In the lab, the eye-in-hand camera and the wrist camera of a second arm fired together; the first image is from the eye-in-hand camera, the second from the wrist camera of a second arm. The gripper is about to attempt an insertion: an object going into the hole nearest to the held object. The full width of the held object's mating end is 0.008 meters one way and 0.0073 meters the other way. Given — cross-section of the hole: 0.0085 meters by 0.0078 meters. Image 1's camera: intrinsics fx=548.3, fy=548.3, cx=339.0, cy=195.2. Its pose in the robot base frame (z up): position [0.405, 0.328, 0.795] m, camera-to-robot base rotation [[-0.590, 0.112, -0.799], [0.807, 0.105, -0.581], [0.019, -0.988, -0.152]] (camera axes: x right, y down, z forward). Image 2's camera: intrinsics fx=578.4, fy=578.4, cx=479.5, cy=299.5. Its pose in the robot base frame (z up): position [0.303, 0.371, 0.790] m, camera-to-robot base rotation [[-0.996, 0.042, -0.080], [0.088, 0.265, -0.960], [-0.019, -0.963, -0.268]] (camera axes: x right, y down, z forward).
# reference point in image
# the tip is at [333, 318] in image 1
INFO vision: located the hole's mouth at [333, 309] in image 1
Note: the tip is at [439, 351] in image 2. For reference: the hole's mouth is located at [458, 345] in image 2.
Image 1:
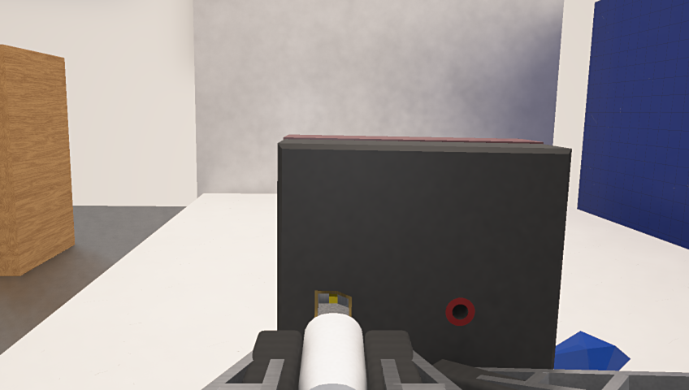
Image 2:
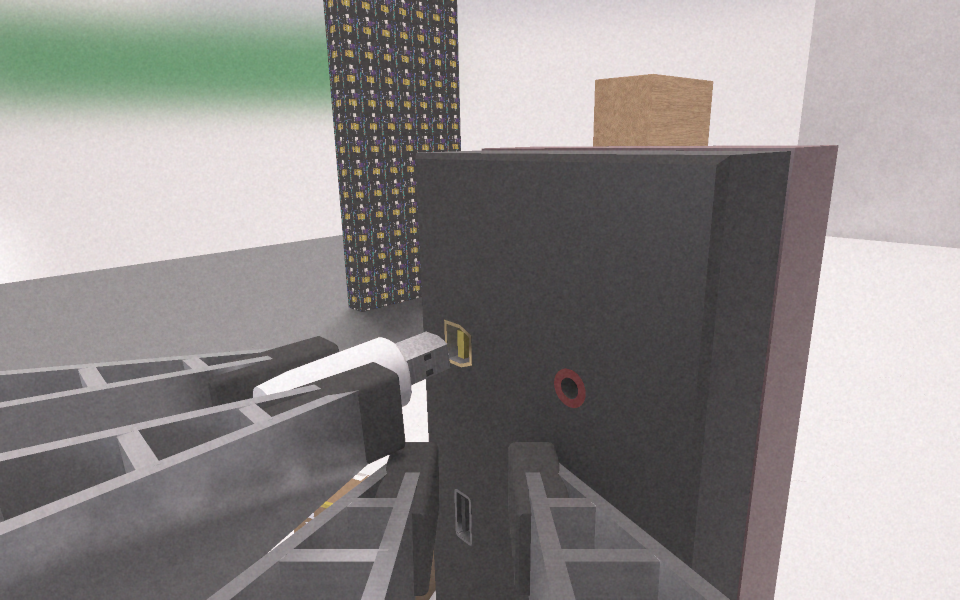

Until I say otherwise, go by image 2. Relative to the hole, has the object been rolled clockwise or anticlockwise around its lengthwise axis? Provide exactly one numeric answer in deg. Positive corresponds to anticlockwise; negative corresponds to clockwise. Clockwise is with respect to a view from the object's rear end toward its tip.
1
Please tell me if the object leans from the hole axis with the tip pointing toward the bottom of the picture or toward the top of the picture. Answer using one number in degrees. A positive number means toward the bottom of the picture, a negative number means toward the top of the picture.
-5
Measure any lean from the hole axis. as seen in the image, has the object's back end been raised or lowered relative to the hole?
it's been lowered.
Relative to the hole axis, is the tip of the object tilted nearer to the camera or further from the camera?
Nearer
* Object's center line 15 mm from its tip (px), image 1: [333, 349]
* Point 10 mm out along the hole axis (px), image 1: [332, 325]
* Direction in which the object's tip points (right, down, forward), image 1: [-0.01, -0.24, 0.97]
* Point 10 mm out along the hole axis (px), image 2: [421, 356]
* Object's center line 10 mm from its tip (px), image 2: [401, 367]
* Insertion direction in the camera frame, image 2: [0.75, -0.19, 0.64]
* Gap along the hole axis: 5.4 mm
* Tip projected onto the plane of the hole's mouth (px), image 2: [458, 345]
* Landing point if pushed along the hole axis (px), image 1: [333, 310]
